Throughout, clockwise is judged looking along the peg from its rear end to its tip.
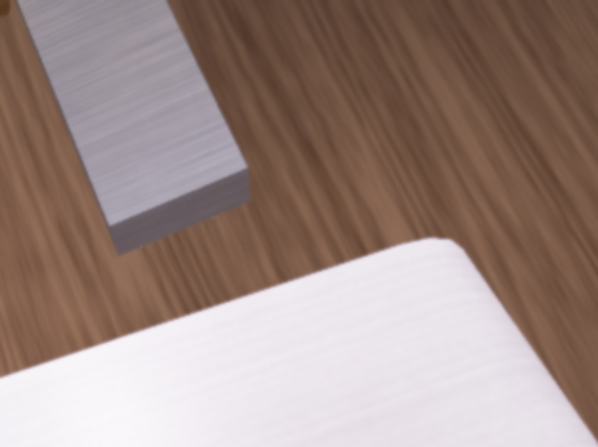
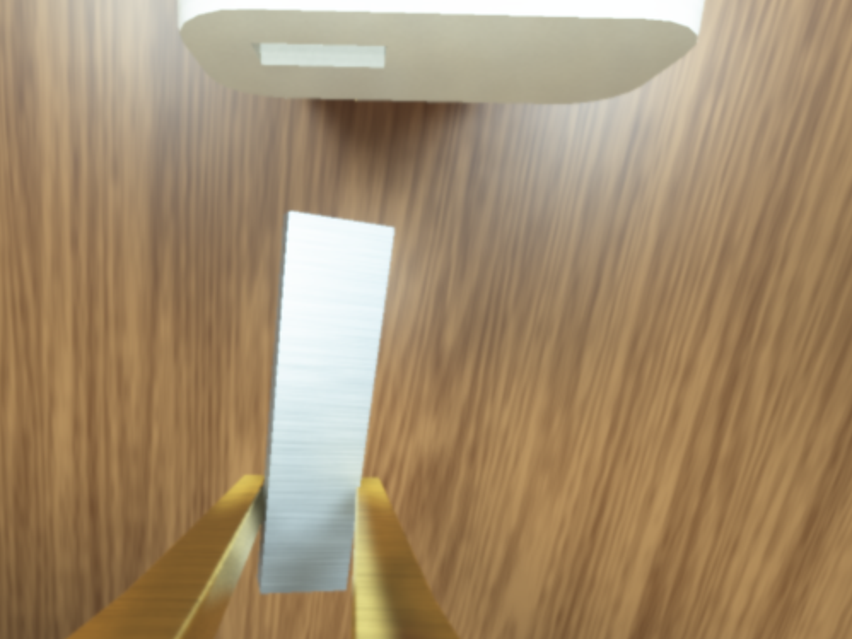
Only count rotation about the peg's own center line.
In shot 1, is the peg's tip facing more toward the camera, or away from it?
Toward

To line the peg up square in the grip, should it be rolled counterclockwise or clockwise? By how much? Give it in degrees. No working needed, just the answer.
16° counterclockwise
